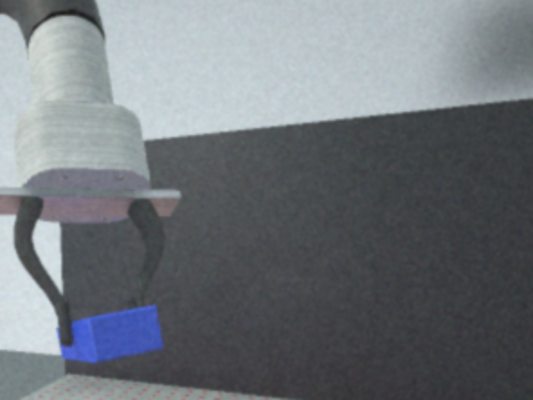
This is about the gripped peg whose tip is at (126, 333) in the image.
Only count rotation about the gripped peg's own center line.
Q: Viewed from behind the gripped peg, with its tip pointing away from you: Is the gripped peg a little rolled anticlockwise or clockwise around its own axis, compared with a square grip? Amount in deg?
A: Clockwise, 7.6 degrees

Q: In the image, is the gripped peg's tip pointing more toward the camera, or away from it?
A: Toward

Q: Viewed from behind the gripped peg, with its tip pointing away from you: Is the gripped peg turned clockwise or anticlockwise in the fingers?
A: Clockwise

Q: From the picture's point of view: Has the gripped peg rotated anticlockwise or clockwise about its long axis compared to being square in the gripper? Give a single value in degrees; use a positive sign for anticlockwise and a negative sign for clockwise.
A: 7.6

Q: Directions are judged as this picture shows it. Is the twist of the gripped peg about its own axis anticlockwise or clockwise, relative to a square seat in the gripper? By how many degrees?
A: Anticlockwise, 7.6 degrees
